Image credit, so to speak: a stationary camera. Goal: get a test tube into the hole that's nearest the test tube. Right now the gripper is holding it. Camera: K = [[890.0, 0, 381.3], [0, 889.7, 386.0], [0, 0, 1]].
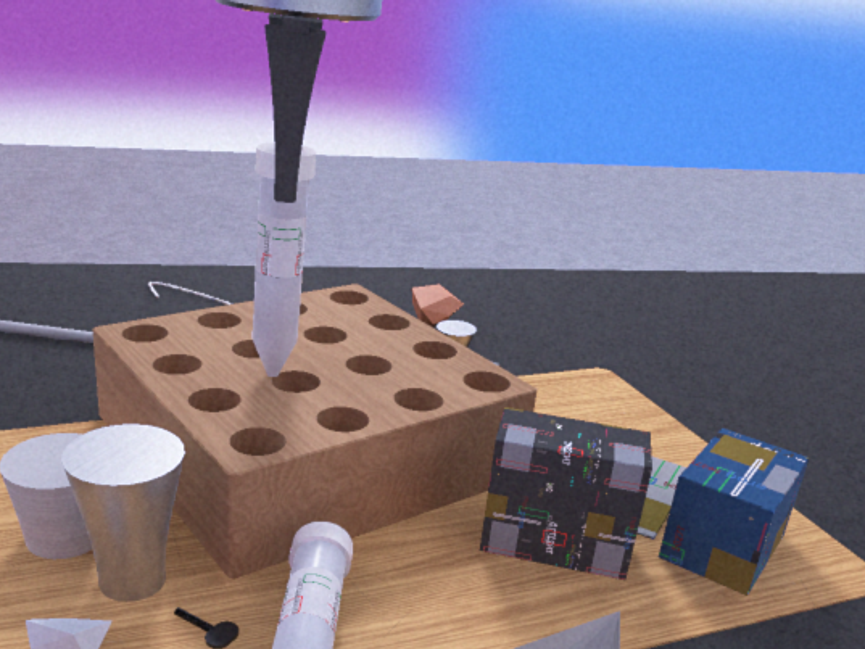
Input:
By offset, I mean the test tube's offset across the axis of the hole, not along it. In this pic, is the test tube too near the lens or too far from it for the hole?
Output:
Too far
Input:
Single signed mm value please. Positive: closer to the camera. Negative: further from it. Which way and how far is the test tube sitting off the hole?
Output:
-7.1
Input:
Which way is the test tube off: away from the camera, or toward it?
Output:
away
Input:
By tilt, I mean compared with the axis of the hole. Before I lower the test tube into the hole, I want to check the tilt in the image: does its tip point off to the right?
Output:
No
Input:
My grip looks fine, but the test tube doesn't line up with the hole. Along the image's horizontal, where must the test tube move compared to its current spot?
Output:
To the right of it.
